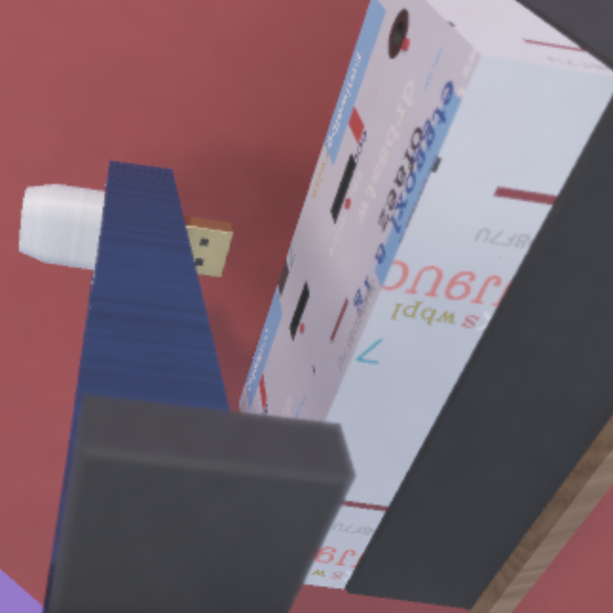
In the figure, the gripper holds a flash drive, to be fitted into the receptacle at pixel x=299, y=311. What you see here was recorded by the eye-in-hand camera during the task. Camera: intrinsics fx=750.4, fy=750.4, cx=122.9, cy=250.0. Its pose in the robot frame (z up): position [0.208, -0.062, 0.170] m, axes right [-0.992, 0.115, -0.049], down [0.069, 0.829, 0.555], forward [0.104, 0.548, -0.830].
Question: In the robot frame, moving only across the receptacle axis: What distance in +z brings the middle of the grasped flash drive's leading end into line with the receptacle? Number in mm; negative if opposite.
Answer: +17.7

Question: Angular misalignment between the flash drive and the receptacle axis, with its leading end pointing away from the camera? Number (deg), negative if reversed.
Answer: 0.0

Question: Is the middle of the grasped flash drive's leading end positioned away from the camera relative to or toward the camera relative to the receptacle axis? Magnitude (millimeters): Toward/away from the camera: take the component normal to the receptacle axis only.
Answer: away, 14.3 mm

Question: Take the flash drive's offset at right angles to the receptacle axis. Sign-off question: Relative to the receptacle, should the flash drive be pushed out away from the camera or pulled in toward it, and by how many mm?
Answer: In toward the camera, 14.3 mm

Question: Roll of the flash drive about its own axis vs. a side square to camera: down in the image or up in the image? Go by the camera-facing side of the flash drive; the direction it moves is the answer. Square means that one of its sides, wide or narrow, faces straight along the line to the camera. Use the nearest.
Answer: down

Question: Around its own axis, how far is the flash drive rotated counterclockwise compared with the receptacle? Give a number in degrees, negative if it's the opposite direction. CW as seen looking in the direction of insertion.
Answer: 0.0

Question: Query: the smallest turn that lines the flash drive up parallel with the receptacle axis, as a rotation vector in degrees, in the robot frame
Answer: [0, 0, 0]

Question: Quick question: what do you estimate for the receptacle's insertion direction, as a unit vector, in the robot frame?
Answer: [-0.97, 0.26, 0.00]

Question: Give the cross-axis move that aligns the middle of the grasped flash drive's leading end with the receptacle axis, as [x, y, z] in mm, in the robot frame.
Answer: [0.1, 0.5, 17.7]

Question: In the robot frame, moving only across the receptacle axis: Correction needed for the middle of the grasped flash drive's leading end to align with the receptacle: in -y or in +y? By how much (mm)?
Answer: +y, 0.5 mm

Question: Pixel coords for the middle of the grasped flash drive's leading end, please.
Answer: (226, 250)

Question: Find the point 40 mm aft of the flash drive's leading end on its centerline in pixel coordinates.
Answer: (46, 223)

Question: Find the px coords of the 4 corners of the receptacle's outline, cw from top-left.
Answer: (306, 279), (310, 294), (292, 342), (289, 326)

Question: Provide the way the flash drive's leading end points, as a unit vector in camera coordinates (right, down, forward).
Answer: [0.99, 0.15, 0.04]

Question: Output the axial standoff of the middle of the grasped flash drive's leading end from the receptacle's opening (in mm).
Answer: 13.8 mm

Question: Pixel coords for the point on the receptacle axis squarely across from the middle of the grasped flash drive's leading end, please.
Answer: (232, 301)

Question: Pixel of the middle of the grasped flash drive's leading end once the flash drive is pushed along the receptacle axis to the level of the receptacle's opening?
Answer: (288, 259)

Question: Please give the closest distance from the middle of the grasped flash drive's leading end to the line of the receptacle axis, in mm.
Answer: 17.7 mm
